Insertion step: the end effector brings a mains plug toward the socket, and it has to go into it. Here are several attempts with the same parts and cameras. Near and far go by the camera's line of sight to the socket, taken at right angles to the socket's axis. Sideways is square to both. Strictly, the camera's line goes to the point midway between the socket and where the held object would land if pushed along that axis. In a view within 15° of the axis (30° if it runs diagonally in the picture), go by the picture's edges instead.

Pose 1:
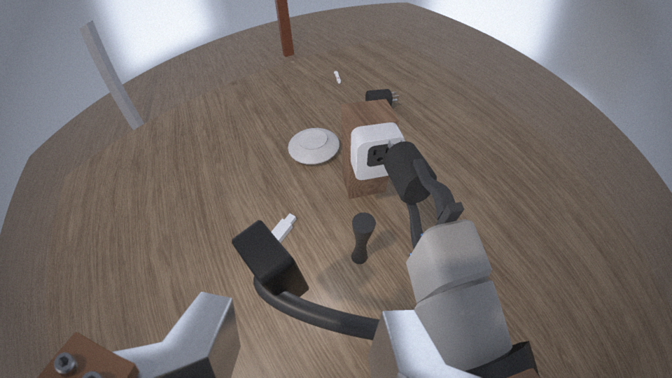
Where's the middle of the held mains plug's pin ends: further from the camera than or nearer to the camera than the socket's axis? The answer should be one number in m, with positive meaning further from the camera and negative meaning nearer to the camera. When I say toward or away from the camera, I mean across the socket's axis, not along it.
-0.005
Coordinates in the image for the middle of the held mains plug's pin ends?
[393, 147]
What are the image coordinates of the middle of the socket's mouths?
[380, 155]
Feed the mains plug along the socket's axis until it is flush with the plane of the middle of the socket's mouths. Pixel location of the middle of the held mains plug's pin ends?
[393, 146]

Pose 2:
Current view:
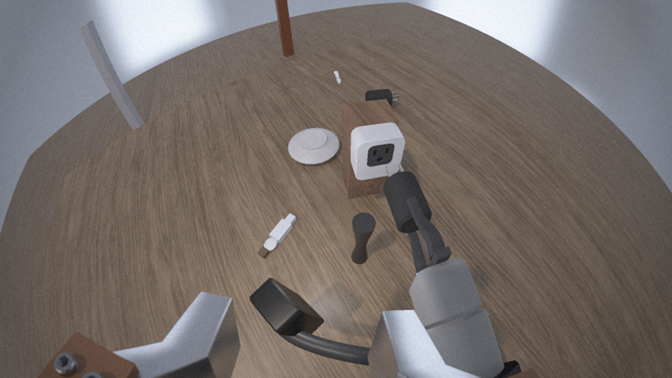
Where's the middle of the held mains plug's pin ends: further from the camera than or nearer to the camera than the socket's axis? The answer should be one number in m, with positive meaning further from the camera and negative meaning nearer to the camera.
0.005
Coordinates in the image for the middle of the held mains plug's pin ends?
[393, 169]
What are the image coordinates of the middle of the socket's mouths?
[380, 155]
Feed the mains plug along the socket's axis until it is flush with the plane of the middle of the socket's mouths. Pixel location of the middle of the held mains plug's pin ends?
[386, 156]

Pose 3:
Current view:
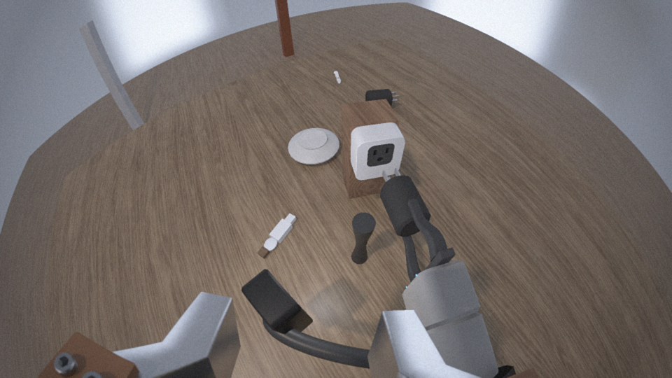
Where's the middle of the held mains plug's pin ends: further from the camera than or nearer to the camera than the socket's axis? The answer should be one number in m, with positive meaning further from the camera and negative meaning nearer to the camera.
0.007
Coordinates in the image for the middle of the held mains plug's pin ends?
[388, 174]
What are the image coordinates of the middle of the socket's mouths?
[380, 155]
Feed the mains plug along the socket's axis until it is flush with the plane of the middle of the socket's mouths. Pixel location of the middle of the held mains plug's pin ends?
[382, 159]

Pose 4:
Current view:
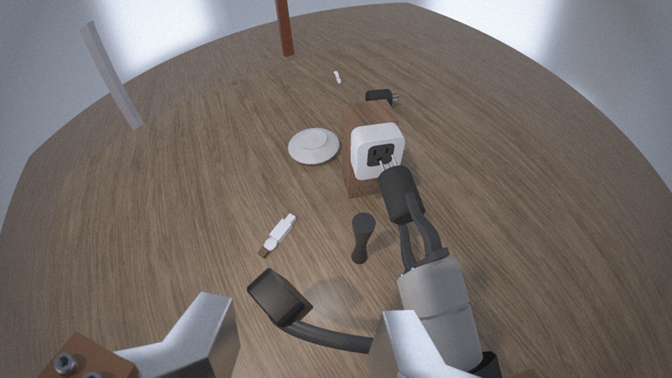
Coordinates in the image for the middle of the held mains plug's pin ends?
[388, 161]
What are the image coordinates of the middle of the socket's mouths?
[380, 155]
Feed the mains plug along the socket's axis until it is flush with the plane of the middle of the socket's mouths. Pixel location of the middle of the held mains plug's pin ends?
[385, 153]

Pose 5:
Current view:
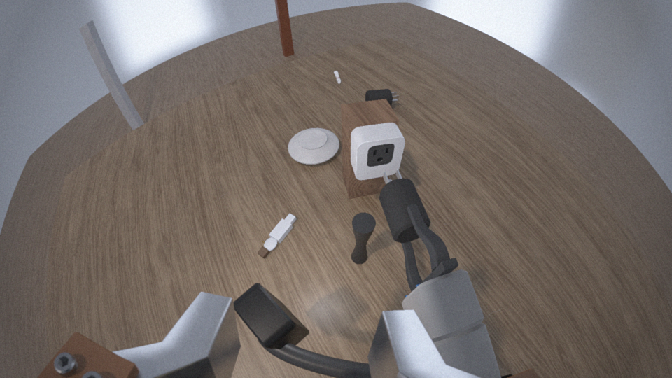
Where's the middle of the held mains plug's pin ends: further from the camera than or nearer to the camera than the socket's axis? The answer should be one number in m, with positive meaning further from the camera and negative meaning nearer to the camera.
0.000
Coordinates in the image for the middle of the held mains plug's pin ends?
[389, 176]
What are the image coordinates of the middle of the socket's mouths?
[380, 155]
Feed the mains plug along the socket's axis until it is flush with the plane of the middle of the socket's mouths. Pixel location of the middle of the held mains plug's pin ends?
[380, 155]

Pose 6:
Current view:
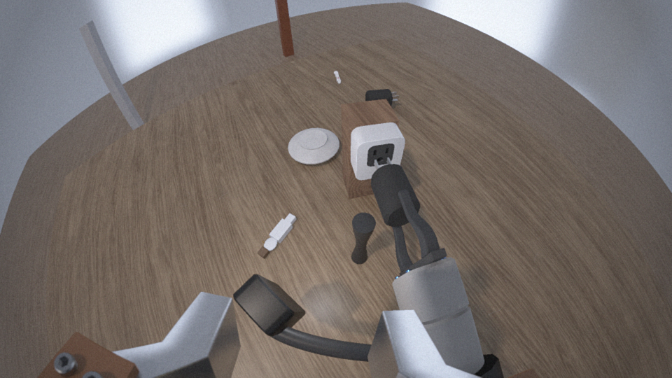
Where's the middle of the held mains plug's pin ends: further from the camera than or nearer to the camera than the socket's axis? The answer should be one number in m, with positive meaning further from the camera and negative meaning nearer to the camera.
-0.002
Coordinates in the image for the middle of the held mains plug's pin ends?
[381, 164]
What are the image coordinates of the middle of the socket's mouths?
[380, 155]
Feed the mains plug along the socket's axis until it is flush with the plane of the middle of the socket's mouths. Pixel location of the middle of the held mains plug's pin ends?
[377, 155]

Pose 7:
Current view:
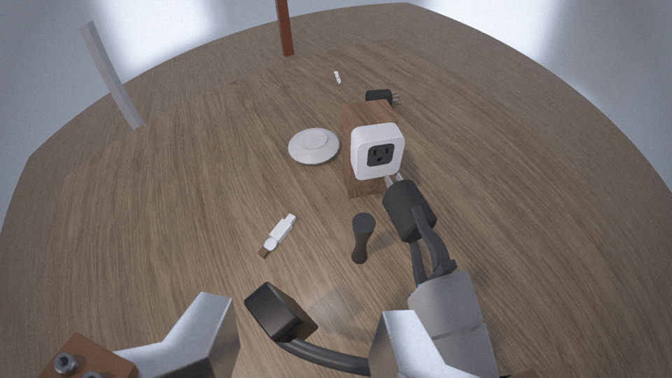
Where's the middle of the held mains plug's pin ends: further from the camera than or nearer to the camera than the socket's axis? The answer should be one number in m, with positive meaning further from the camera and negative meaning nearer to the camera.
0.005
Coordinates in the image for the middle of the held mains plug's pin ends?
[389, 179]
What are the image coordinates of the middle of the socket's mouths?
[380, 155]
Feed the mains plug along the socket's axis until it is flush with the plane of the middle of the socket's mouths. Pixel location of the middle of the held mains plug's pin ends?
[380, 158]
